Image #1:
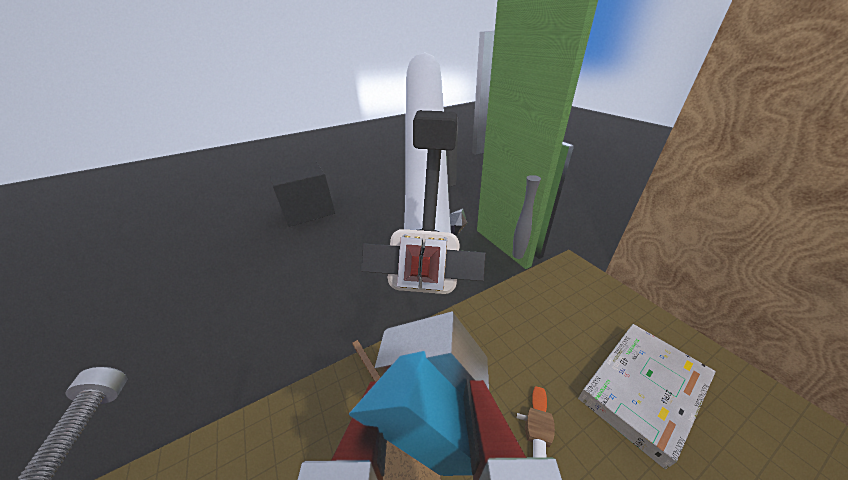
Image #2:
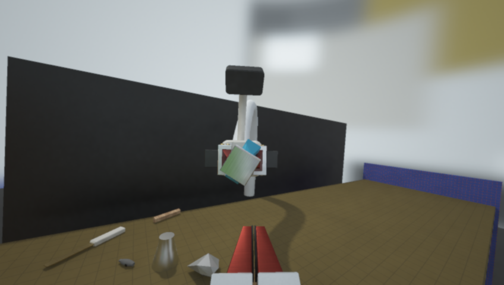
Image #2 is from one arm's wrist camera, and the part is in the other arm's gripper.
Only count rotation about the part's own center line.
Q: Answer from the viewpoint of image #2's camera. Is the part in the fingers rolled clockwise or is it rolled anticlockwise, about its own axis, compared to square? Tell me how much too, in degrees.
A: Clockwise, 30°

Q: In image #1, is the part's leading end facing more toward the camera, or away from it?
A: Away

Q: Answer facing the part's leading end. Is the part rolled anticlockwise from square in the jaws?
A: No
